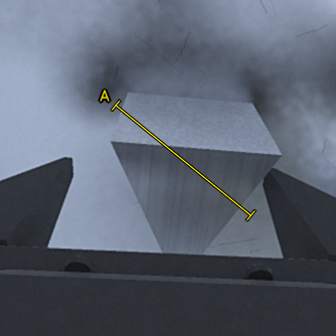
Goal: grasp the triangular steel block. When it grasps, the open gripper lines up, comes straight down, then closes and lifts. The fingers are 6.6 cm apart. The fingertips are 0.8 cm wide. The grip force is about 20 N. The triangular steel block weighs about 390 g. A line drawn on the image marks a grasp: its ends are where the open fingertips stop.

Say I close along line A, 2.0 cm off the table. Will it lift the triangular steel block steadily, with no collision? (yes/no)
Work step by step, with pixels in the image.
Open fingertips: (115, 105) and (250, 215)
Way in: clear.
The fingers overlap it by 1.6 cm from their tips.
Width at the pads: 4.7 cm
Once gripped, the pads press on it about 5° from head-on.
Weight: about 390 g
Center of mass: (187, 165), 0.8 cm horizontally from the middle of where it's gripped
The pads can hold that.
Answer: yes
